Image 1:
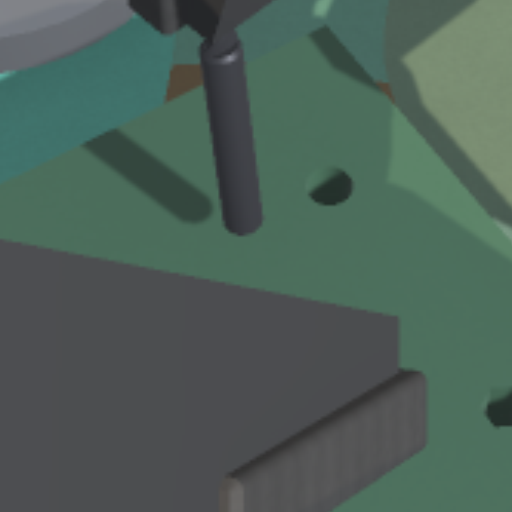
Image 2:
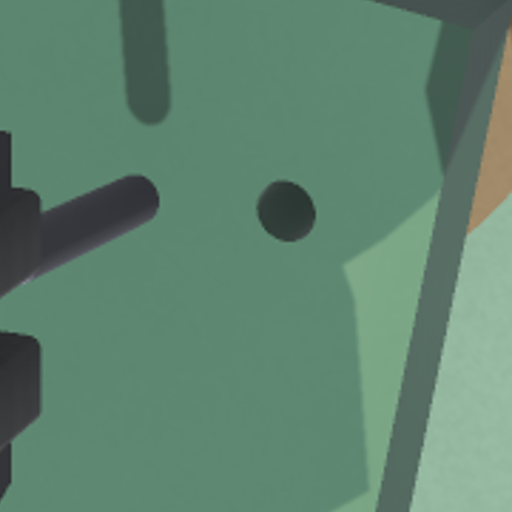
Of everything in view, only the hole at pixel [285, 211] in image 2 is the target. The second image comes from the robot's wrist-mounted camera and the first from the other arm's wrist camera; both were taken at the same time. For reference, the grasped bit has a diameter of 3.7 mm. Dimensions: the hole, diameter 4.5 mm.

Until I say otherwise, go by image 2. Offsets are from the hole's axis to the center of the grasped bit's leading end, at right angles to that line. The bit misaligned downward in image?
No
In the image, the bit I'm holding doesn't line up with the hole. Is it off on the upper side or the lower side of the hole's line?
upper
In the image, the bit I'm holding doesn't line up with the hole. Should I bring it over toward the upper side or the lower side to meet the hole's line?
lower
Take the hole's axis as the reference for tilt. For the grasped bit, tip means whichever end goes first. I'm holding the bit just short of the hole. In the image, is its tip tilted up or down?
Down
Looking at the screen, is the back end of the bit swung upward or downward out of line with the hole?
upward
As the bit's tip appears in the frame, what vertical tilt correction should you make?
Tip tilted up
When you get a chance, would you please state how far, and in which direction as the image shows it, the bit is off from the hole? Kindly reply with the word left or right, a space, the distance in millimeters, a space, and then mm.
left 10 mm
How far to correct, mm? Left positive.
-10 mm
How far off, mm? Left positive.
10 mm
